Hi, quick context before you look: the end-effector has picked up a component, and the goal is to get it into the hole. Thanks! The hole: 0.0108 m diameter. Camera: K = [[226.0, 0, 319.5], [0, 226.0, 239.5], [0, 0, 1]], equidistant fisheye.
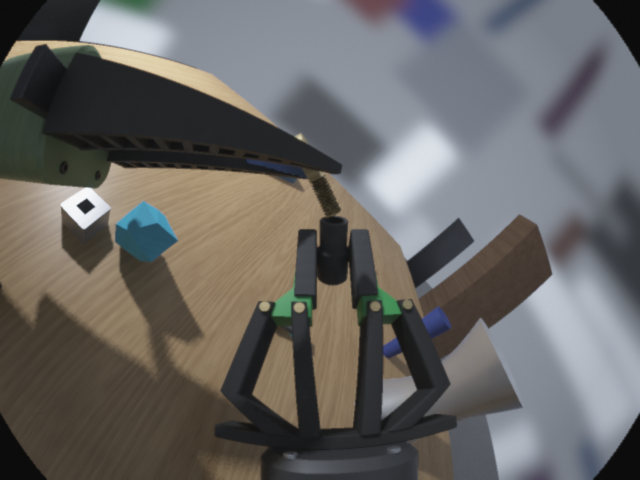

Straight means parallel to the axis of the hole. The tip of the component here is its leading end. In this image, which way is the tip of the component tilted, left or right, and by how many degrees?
Right, 25 degrees

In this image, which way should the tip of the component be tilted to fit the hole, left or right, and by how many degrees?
Left, 25 degrees

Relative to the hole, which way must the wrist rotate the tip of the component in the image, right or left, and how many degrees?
Left, 25 degrees

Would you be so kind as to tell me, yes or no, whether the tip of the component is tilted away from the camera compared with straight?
No

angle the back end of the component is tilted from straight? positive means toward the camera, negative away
-5°

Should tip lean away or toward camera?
away
